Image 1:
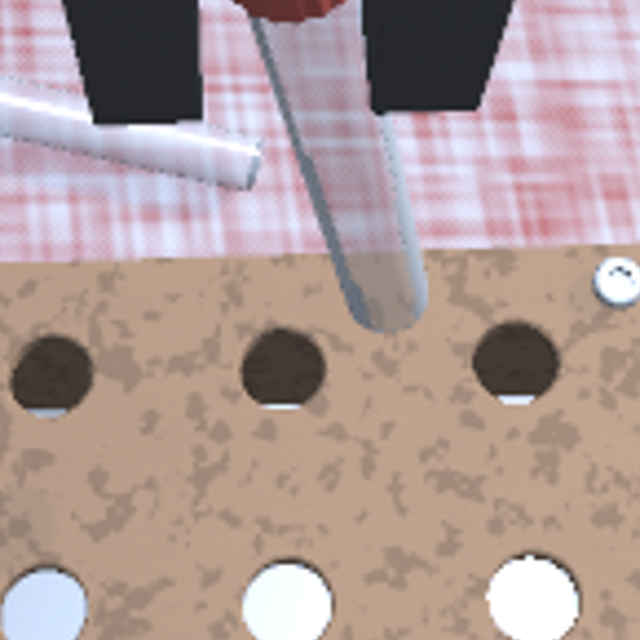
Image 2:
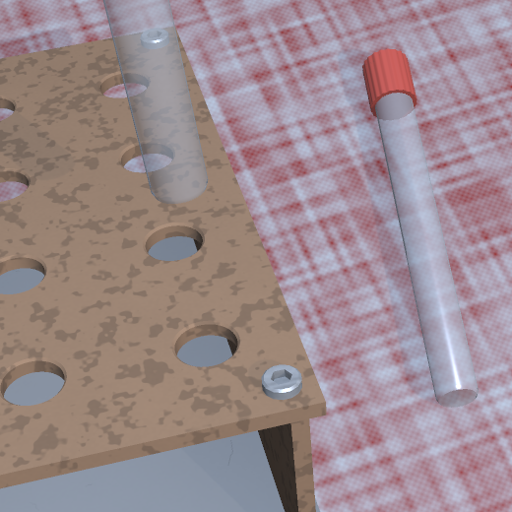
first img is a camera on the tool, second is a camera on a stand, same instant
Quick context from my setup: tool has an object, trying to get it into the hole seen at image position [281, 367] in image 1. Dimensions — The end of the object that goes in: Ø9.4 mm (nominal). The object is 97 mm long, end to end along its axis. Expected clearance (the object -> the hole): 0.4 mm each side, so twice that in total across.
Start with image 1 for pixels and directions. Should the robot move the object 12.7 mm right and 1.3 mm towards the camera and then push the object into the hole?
No. That move goes the wrong way. Swing the object's back end 6° right and 4° away from the camera, pivoting on its tip. Move the object 12.7 mm left and 1.3 mm towards the camera. Then push it straight in.
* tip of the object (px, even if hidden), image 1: [387, 296]
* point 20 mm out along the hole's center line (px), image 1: [275, 307]
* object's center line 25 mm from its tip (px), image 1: [366, 220]
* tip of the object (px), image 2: [180, 189]
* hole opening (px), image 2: [173, 241]
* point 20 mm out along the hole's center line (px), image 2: [159, 146]
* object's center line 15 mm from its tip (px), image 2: [161, 106]
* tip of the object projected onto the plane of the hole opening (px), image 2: [193, 283]
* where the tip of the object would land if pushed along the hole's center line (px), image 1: [384, 355]
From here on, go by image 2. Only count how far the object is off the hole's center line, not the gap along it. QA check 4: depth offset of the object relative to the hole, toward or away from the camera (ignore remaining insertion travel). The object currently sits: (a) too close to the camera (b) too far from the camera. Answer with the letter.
a
